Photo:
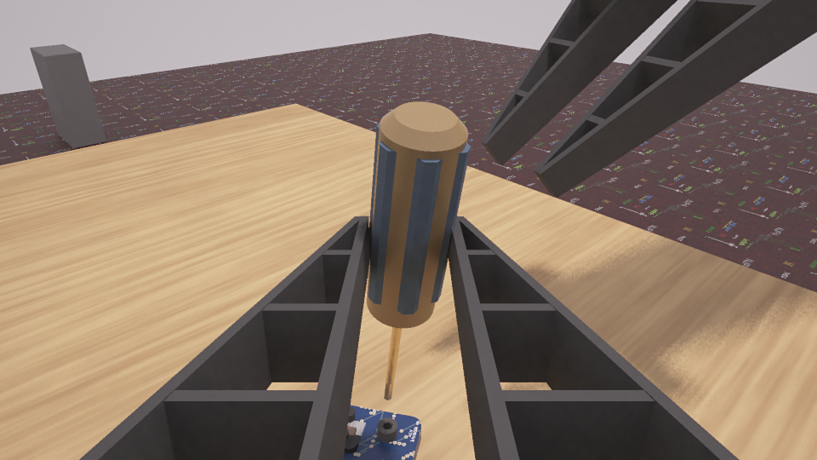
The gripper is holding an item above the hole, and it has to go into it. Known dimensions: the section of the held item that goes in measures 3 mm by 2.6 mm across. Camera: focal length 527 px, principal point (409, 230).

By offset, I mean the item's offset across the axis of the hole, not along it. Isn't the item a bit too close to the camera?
No

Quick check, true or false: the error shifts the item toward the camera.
False

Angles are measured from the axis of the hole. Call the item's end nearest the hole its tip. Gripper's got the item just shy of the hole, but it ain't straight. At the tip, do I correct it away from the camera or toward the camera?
Toward

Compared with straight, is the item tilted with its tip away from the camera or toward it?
It's tilted with its tip away from the camera.

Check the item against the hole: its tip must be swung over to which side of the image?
Right

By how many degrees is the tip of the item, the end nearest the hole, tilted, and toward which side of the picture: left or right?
5° to the left
